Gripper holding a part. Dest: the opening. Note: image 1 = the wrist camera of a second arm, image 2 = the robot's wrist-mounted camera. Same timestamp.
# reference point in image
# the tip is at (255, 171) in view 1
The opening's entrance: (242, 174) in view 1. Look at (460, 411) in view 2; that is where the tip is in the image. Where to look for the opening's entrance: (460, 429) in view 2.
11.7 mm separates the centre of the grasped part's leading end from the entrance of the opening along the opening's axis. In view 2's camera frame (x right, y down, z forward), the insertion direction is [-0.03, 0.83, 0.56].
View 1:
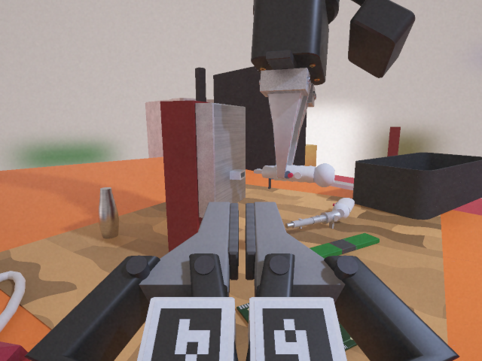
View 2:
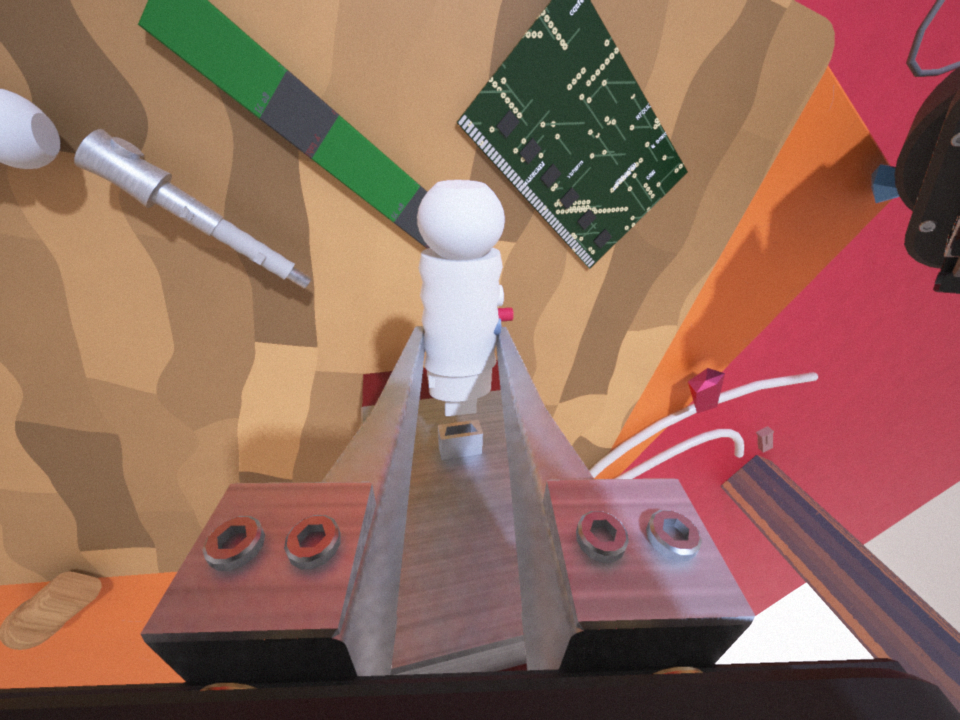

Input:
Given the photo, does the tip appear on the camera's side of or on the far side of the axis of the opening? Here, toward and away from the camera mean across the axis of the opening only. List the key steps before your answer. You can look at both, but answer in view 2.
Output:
View 2: tip at (460, 411), opening at (460, 429)
View 1: tip at (255, 171), opening at (242, 174)
Let g be the gap along the axis, d the offset away from view 2's camera, and s the offset to the right in view 2
s ≈ 0.0 mm
In view 2 it looks 5.6 mm out along the axis: 0.72 g + 0.69 d = 5.6
In view 1 it looks -4.0 mm across the axis (down is positive): 1.0 d + 0.01 s = -4.0
Solving: g = 11.6 mm, d = -4.0 mm
=> Camera's side
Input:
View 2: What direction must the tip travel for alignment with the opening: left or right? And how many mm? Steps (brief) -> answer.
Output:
Tip at (460, 411), opening at (460, 429)
Gap along the axis ≈ 11.7 mm
Pushed straight in, it lands at (460, 437)
Its miss has a component of 0.1 px right
Scale that way ≈ 2.9 px/mm
Offset = 0.1 / 2.9 = 0.0 mm
=> 0.0 mm
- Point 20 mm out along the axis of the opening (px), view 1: (263, 176)
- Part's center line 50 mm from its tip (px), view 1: (311, 174)
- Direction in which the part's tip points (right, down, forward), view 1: [-0.94, -0.07, 0.35]
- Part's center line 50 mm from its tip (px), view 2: (460, 261)
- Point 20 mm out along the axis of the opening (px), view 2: (460, 383)
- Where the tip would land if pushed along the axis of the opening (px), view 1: (243, 170)
